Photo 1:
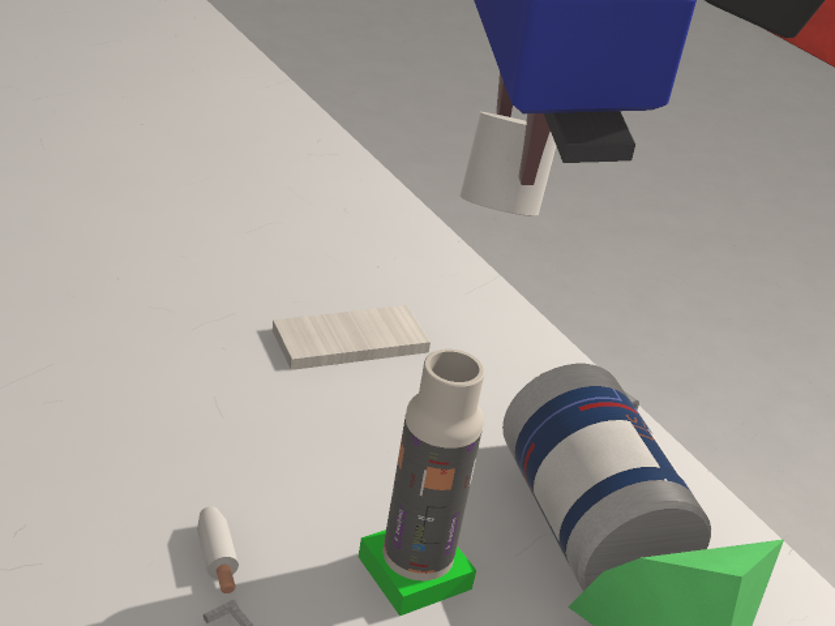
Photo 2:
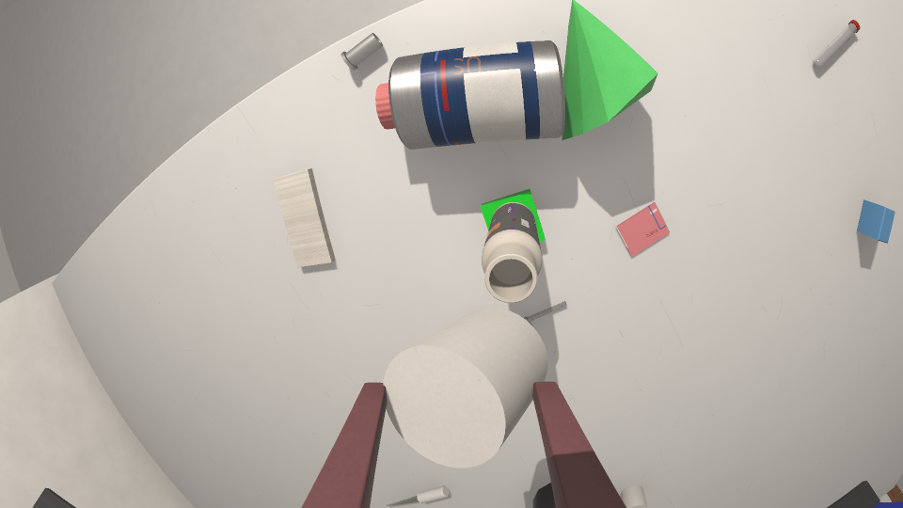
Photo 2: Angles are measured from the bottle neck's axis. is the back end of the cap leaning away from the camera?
no
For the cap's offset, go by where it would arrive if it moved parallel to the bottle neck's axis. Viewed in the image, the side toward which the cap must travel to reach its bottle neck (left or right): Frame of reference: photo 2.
Right
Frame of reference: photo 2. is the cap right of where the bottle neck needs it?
no
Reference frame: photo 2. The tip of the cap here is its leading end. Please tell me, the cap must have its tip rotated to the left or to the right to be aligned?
To the left.
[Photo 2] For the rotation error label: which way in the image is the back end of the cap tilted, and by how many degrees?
Left, 19.4°
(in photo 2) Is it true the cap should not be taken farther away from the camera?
No
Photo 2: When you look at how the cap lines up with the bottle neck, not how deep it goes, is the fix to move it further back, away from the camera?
Yes
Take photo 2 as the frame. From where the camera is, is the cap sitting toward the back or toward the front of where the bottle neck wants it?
front
